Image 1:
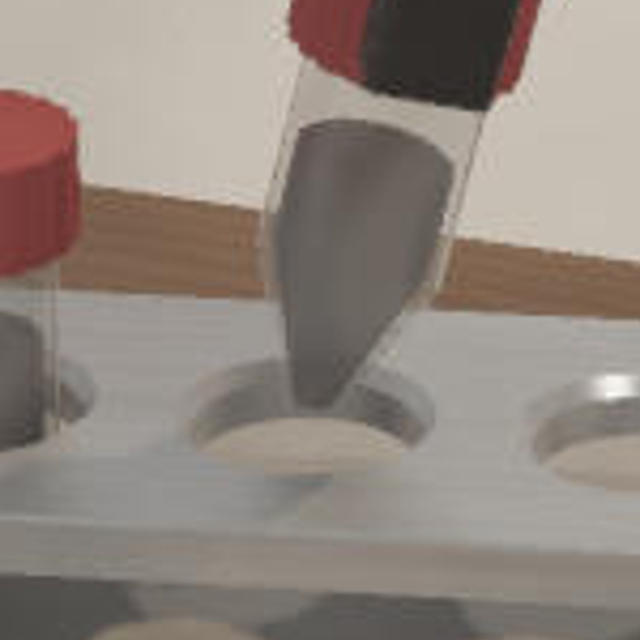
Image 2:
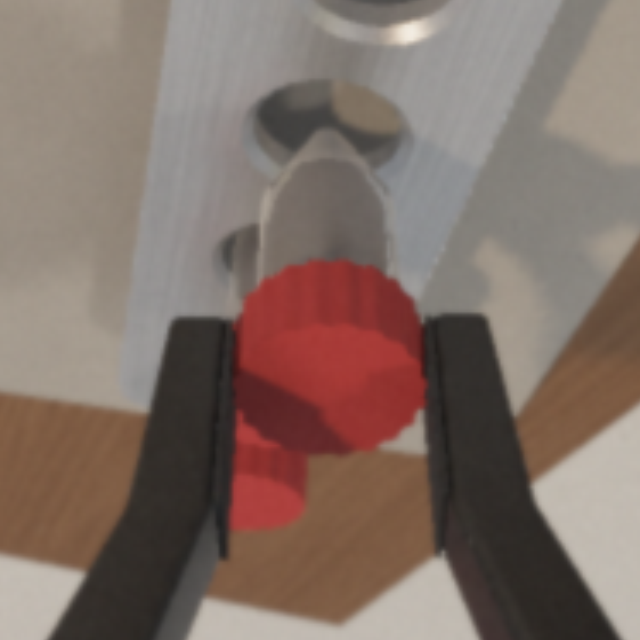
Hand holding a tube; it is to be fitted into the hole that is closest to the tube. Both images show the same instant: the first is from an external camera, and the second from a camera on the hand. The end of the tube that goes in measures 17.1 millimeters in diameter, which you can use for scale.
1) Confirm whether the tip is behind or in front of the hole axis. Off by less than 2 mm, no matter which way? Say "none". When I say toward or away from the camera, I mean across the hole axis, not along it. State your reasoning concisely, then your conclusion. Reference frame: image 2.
Image 2: tip at (327, 141), hole at (327, 140)
Image 1: tip at (310, 407), hole at (305, 413)
Let g be the gap along the axis, d the offset away from image 2's camera, and s the offset to the right in image 2
s ≈ 0.0 mm
In image 2 it looks 0.1 mm out along the axis: 0.75 g + 0.66 d = 0.1
In image 1 it looks 0.5 mm across the axis (right is positive): -1.0 d + 0.02 s = 0.5
Solving: g = 0.6 mm, d = -0.5 mm
Answer: none
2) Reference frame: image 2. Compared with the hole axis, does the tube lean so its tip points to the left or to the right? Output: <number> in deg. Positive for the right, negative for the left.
-3
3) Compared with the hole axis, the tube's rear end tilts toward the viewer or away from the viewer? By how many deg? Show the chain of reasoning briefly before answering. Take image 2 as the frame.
Tip at (327, 141)
30 mm back along its center line: (328, 289)
If it were straight, that would be at (313, 323)
The difference has a component of 29.9 px toward the viewer
At about 4.62 px/mm, that's 29.9 / 4.62 = 6.5 mm
Its rear end leans asin(6.5 / 30) = 13° that way, so its tip points away from the viewer
Answer: Toward, 13°
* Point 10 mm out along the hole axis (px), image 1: (305, 313)
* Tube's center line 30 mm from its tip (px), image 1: (386, 115)
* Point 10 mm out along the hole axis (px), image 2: (323, 196)
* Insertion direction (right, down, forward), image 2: [0.05, -0.79, 0.61]
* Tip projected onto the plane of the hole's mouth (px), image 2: (327, 137)
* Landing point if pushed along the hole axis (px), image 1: (310, 413)
